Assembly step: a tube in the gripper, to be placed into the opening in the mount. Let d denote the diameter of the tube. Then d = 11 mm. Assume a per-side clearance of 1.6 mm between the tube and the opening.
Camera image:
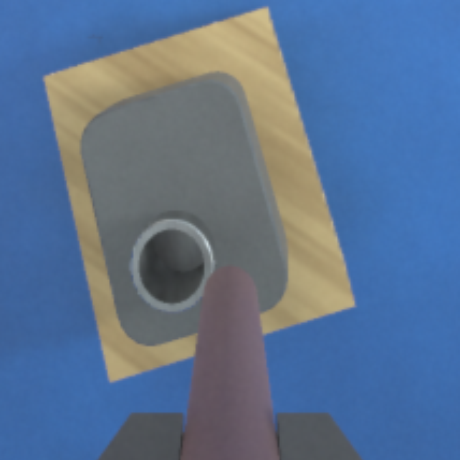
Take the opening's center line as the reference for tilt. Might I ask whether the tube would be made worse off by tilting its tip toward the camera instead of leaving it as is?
No
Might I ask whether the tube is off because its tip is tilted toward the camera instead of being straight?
No
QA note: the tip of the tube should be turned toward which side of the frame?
Right
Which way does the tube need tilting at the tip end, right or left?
Right
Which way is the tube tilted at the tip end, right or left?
Left
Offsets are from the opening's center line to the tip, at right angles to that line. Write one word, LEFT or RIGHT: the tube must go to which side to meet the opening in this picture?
LEFT
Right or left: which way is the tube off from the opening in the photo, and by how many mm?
Right, 13 mm
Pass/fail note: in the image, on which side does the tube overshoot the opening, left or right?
Right
